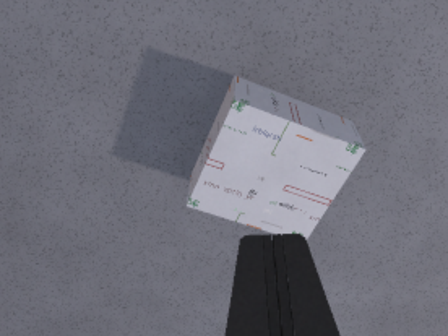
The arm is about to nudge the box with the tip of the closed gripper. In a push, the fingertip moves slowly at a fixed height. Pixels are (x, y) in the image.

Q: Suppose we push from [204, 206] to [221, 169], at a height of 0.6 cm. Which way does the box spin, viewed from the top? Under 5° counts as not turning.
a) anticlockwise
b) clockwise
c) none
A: b
